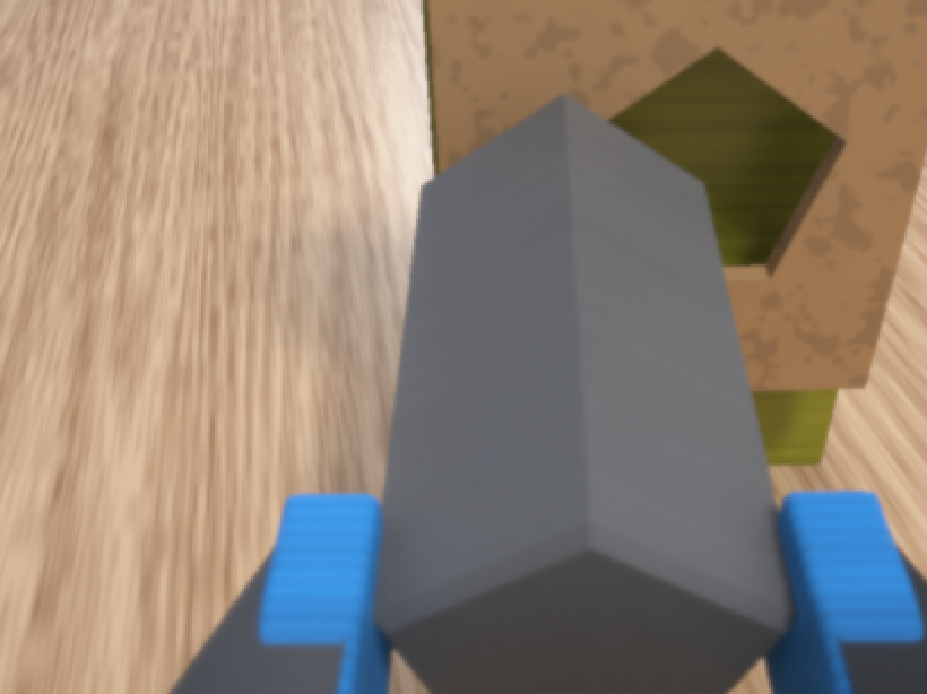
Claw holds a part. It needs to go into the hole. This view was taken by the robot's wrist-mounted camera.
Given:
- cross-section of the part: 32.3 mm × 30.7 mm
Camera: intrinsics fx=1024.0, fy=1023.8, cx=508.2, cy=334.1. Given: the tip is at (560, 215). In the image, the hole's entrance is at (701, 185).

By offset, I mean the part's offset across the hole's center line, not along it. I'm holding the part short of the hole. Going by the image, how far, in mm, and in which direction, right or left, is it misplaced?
17.2 mm, left
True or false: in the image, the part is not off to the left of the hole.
False
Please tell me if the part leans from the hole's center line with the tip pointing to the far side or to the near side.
near side
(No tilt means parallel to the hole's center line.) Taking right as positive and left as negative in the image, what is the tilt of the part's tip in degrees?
3°
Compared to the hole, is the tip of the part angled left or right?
Right.
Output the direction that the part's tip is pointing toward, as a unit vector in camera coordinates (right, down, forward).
[0.01, -0.68, 0.73]
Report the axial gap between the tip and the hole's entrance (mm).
4.8
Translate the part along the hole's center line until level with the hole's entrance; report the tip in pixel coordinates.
(558, 195)
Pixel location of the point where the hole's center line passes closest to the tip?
(708, 205)
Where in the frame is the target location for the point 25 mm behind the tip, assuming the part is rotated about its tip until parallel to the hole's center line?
(575, 346)
